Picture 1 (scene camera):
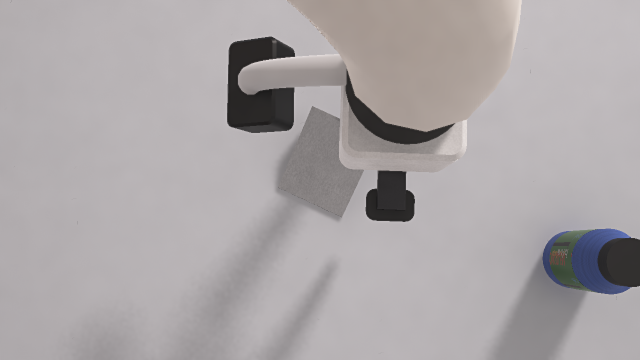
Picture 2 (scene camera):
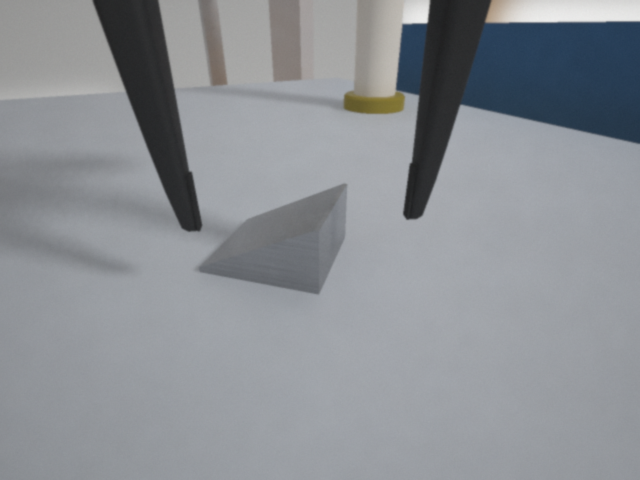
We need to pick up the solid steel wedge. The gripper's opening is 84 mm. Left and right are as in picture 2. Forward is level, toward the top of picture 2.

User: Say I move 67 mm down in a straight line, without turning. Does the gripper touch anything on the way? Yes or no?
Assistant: Yes
